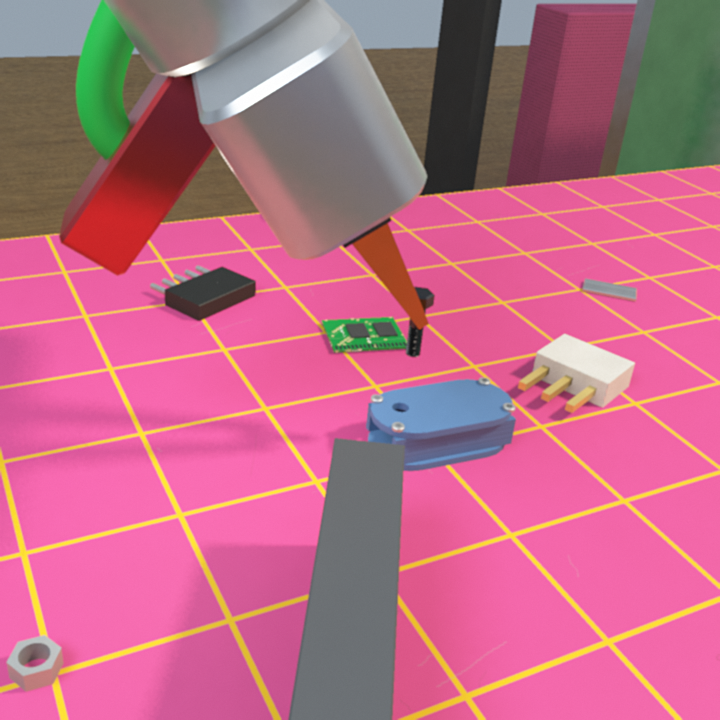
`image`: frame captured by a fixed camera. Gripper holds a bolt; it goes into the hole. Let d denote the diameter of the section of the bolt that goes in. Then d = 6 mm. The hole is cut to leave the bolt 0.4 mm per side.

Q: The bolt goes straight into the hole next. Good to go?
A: Not yet. Move the bolt 2.2 mm to the left and 1.0 mm toward the viewer. Then slide it straight in.
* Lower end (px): [412, 354]
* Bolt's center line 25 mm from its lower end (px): [420, 295]
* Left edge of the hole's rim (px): [391, 406]
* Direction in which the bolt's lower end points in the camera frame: [-0.07, 0.86, 0.51]
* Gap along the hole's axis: 24.4 mm
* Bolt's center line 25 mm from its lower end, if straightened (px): [420, 295]
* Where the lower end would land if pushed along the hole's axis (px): [406, 406]
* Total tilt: 0 degrees
